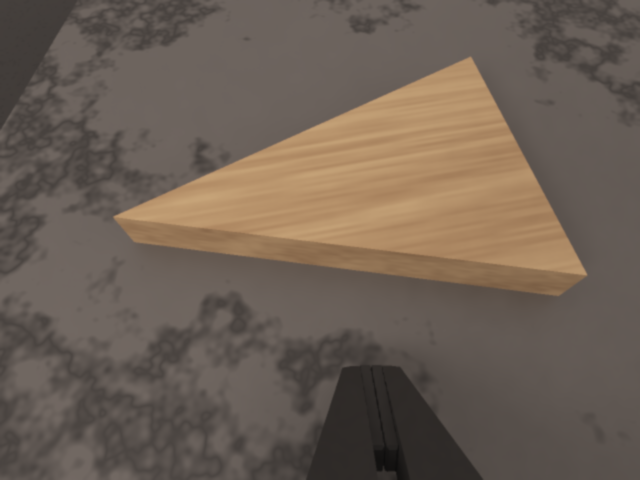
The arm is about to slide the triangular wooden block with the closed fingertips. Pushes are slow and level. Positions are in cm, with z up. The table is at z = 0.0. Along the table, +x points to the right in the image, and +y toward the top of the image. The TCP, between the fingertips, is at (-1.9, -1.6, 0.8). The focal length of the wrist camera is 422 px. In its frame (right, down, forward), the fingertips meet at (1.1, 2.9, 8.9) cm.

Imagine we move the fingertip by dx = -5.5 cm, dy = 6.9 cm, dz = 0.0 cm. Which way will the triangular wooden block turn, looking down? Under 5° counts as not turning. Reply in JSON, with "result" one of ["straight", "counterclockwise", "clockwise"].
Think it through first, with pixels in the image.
The push goes from (370, 374) to (167, 128).
In the image, it goes mostly up.
The center of mass is at (388, 185).
The push's line passes left of the center of mass.
Pushing up, left of the center of mass, turns it clockwise.
Answer: {"result": "clockwise"}

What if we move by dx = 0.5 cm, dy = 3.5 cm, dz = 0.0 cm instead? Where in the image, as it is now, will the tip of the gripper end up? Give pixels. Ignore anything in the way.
(383, 230)
